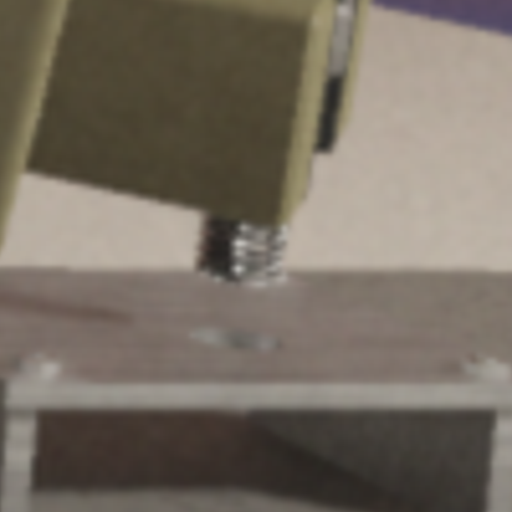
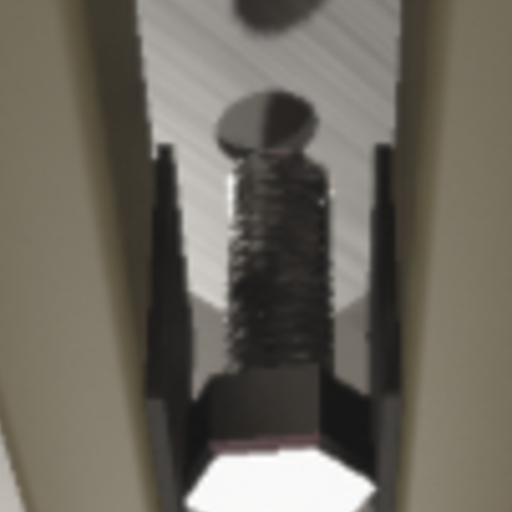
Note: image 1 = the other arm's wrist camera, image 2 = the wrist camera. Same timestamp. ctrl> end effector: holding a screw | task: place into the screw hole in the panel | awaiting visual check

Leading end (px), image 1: (236, 271)
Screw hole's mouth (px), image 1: (237, 339)
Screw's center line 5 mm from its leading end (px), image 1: (243, 229)
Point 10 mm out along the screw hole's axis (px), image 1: (246, 250)
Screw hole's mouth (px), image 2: (266, 128)
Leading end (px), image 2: (280, 179)
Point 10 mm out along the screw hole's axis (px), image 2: (285, 204)
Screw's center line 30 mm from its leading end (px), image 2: (280, 460)
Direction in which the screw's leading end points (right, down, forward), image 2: [-0.05, -0.83, 0.55]
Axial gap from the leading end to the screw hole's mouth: 7.5 mm
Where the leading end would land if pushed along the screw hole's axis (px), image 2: (266, 122)
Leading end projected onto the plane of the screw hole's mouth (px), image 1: (230, 338)
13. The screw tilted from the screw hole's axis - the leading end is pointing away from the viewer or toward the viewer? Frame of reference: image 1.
Away
